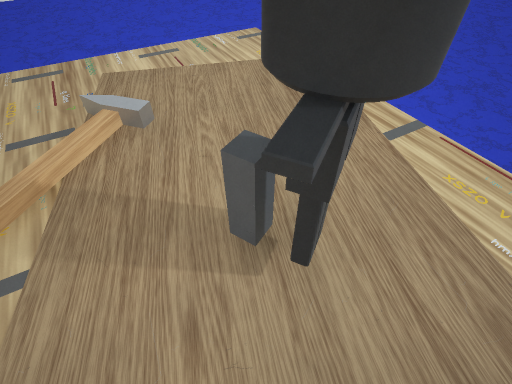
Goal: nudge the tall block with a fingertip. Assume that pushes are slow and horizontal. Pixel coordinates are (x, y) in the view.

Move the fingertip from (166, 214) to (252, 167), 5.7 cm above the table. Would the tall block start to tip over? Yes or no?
Yes
